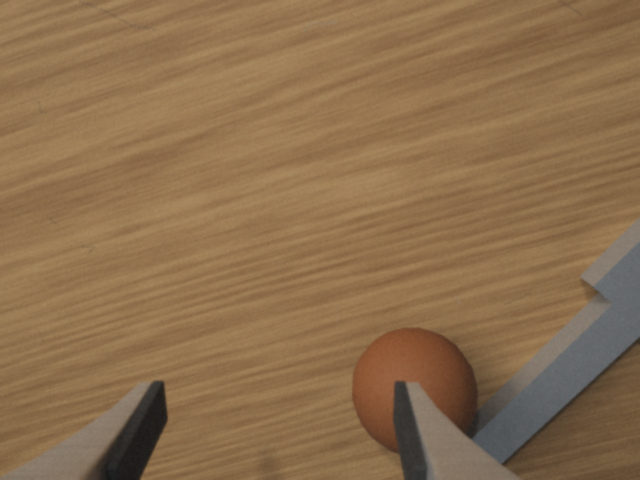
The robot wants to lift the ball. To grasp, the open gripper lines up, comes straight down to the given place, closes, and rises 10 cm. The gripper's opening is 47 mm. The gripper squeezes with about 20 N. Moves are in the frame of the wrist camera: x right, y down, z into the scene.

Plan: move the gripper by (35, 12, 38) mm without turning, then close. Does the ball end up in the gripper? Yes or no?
Yes
